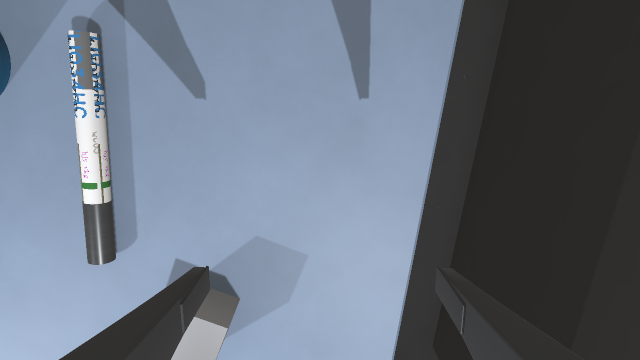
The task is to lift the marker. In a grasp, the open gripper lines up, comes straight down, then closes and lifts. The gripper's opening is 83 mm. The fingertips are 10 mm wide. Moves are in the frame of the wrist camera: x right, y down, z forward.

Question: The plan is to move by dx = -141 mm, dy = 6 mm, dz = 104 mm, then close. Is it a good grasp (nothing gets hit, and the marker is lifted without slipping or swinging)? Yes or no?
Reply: Yes

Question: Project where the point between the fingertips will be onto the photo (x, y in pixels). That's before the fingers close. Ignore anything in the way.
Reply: (103, 244)

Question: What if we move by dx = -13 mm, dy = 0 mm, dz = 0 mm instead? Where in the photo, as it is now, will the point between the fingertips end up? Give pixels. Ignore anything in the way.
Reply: (288, 278)

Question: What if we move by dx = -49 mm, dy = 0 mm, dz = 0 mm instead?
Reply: (188, 278)

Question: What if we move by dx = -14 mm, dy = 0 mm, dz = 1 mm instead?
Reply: (284, 277)

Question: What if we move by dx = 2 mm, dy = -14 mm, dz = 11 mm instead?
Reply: (327, 236)

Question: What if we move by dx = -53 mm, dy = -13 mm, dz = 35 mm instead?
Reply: (207, 229)

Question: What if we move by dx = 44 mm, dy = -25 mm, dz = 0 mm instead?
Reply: (442, 209)

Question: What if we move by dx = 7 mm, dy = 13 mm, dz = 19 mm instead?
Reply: (337, 296)
